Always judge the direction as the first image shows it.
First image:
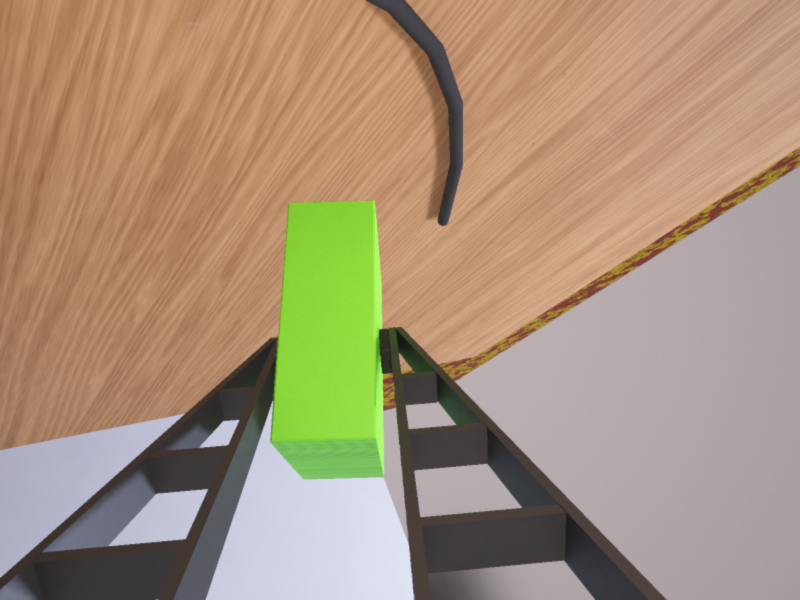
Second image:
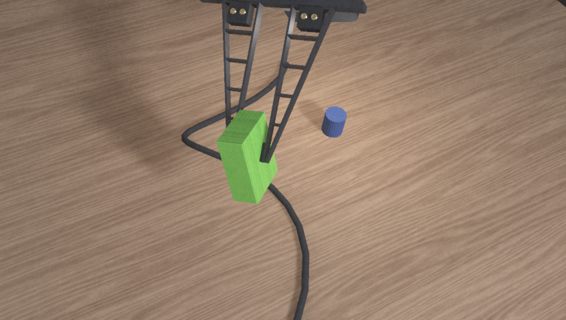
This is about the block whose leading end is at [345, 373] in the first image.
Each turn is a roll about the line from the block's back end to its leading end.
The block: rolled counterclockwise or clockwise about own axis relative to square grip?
clockwise
